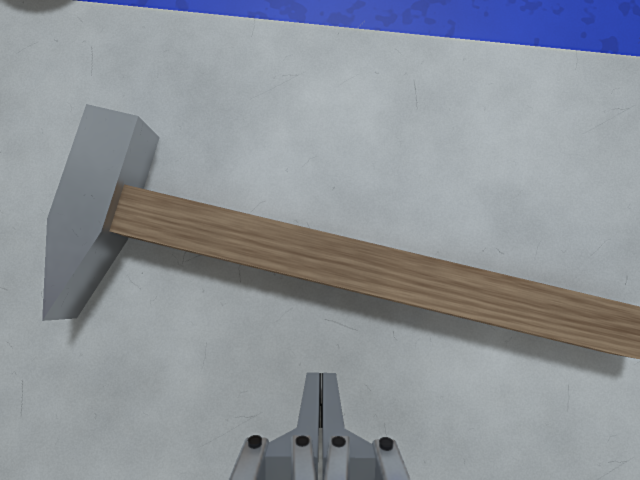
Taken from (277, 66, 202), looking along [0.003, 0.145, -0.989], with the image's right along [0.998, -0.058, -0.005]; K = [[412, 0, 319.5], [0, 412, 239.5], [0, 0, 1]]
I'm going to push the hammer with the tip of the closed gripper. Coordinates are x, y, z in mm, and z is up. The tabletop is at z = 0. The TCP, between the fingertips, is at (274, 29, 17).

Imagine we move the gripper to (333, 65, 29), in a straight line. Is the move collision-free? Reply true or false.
true
